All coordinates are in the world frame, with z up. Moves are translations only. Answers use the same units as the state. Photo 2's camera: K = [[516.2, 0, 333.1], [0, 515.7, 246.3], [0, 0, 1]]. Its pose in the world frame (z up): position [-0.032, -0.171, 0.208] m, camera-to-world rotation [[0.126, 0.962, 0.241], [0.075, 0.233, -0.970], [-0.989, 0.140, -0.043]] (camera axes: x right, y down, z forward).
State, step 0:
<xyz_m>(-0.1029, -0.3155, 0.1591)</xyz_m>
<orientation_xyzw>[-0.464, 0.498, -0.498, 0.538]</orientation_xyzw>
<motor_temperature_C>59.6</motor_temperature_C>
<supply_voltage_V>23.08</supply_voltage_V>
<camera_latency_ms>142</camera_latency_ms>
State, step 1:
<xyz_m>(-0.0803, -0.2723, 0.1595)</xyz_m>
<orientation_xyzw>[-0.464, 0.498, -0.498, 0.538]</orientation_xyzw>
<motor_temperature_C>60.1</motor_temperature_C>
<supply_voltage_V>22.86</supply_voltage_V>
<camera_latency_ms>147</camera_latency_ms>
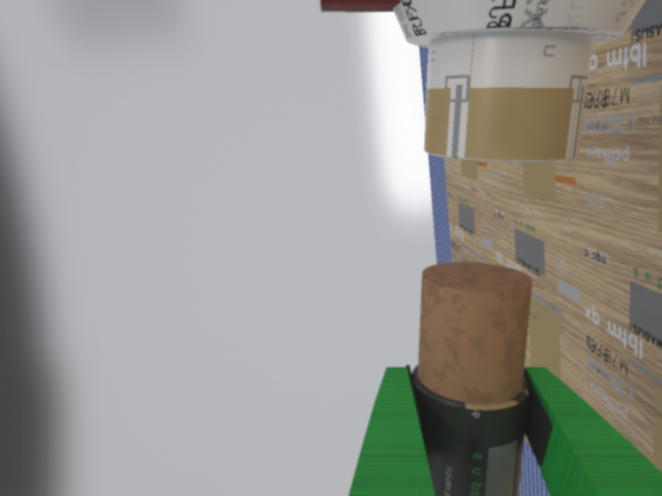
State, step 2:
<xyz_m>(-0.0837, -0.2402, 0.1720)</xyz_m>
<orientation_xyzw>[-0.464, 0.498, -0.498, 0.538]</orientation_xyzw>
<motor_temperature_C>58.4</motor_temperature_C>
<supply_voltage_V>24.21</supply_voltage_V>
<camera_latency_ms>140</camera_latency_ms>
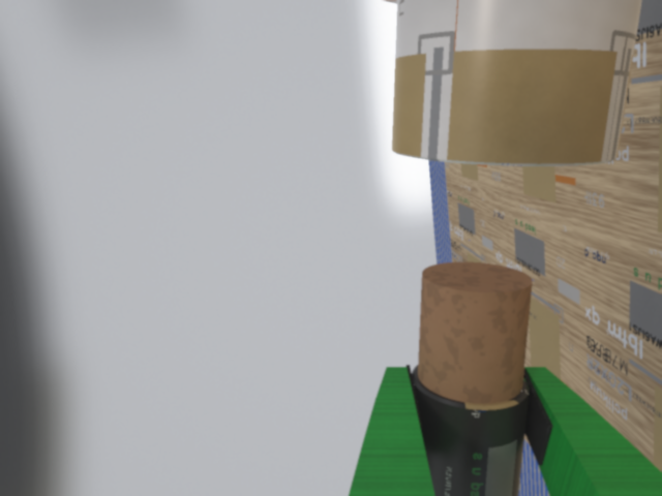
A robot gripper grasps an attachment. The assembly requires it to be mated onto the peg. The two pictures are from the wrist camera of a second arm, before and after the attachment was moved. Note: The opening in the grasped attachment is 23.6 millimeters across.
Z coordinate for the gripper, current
0.1720

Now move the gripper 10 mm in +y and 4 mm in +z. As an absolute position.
(-0.0837, -0.2302, 0.1760)
